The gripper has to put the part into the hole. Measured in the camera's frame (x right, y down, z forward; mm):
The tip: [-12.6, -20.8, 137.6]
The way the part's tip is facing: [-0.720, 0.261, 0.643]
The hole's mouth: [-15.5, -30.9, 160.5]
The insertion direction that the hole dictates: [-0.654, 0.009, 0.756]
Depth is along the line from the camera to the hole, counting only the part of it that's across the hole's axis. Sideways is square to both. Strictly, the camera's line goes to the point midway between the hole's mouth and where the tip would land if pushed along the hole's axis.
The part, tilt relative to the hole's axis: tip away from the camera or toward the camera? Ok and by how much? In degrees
11 deg toward
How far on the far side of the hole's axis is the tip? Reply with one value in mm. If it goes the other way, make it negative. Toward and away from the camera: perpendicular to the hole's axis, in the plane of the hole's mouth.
-15.3
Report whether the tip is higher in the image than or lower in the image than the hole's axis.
lower
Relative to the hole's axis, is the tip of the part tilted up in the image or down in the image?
down
